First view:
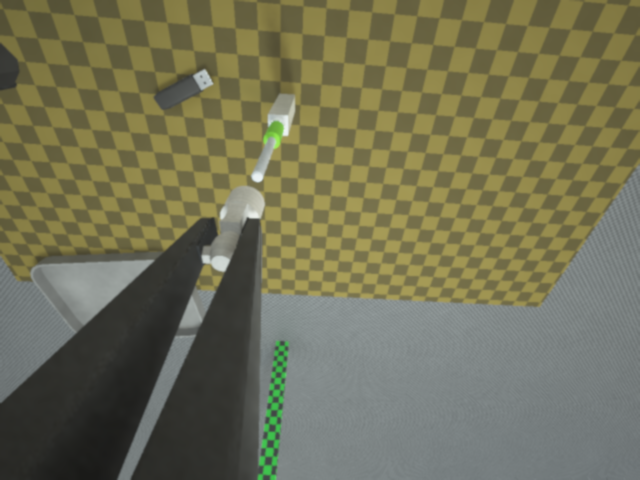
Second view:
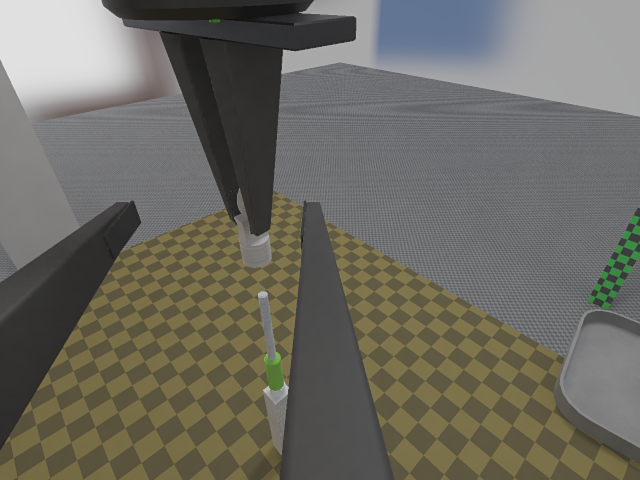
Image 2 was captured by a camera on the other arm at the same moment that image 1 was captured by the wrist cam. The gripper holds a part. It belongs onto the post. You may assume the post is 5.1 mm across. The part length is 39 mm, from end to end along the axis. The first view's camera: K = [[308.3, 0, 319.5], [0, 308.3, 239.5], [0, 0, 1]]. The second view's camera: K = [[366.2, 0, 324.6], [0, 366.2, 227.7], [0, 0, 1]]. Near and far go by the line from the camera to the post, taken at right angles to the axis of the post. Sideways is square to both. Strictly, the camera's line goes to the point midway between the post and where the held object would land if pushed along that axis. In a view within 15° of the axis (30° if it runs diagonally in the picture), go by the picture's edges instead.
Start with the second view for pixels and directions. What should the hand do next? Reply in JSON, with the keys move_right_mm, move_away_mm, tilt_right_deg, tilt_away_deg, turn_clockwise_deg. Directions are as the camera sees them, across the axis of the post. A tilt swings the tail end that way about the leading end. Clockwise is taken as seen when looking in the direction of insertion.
{"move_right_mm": -0.1, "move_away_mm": 0.0, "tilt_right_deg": 0, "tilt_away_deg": 0, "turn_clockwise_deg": 0}
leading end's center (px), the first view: (246, 201)
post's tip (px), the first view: (256, 177)
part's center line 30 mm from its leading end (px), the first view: (228, 245)
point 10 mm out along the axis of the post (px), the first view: (253, 186)
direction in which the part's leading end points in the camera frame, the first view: [0.00, -0.58, 0.82]
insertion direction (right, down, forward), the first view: [0.00, -0.58, 0.82]
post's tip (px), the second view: (262, 293)
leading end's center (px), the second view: (257, 258)
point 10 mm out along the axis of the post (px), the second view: (260, 279)
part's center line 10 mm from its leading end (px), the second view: (254, 242)
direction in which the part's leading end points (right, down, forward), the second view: [0.02, 0.83, 0.56]
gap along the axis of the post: 23.6 mm
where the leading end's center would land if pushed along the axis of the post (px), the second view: (262, 293)
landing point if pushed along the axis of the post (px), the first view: (256, 177)
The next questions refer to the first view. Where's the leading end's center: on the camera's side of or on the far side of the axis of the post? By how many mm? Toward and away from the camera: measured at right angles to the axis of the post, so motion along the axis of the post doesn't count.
far side, 0.1 mm
